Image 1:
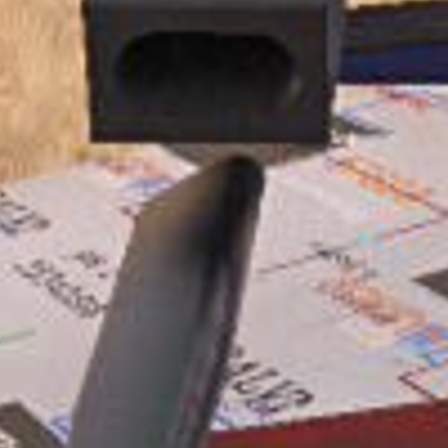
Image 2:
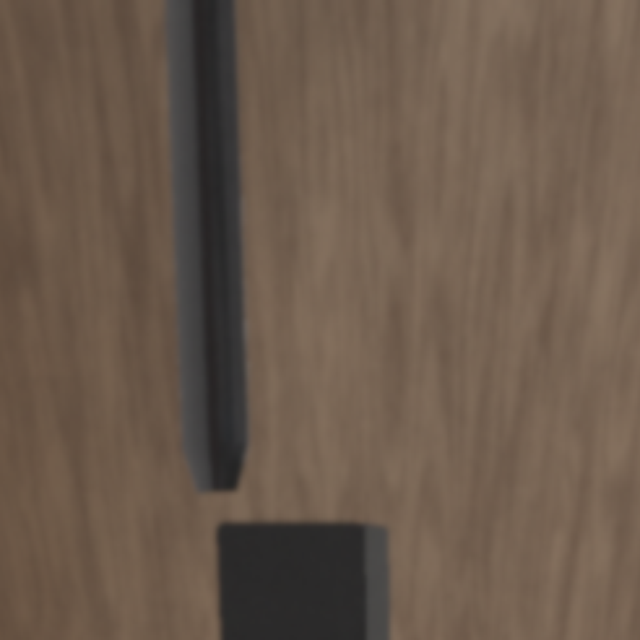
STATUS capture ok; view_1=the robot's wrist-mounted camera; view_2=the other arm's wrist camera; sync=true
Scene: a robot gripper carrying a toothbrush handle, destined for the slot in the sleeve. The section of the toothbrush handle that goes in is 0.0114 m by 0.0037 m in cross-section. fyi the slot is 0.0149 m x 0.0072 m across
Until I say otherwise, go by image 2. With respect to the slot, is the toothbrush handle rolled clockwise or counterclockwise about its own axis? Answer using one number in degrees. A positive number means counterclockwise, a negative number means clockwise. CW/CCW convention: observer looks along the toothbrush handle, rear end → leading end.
28
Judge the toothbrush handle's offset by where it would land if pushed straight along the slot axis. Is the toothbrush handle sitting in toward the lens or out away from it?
out
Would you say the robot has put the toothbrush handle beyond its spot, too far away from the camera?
Yes
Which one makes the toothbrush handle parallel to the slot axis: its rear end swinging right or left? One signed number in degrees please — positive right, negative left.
0
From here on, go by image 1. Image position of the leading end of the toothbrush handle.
(205, 181)
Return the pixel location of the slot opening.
(206, 75)
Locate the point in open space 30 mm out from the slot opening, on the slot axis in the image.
(166, 210)
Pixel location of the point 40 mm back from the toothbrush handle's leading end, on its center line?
(149, 397)
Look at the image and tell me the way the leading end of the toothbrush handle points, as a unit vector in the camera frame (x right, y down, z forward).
[-0.03, -0.44, 0.90]
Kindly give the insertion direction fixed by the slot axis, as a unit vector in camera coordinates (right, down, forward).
[-0.03, -0.44, 0.90]
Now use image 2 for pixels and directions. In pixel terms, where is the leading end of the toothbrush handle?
(217, 492)
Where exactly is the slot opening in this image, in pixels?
(309, 524)
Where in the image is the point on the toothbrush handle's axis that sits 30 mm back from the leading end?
(203, 128)
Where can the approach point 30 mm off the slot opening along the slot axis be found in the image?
(301, 162)
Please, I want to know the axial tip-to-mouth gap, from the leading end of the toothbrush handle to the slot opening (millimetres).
2.7 mm
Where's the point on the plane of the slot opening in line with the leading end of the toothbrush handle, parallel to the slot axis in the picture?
(218, 523)
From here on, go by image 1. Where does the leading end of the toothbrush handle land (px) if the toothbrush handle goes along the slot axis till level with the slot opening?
(208, 169)
